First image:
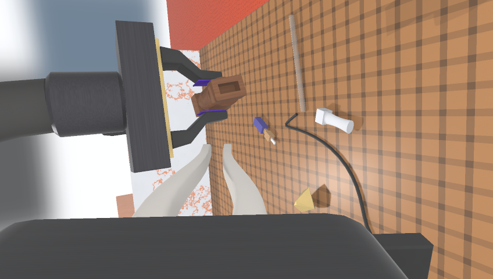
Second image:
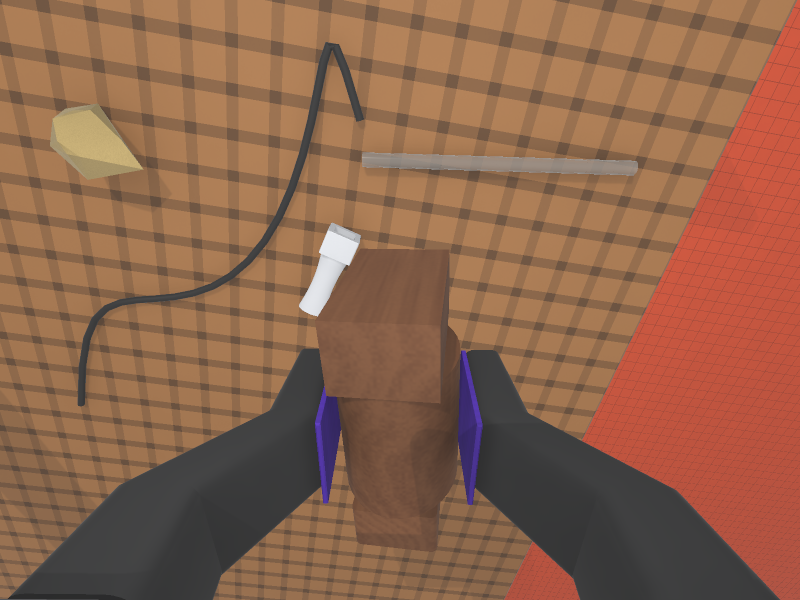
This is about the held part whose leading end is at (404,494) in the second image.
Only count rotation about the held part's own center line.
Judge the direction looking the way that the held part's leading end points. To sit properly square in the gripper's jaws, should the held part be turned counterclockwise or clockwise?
Counterclockwise
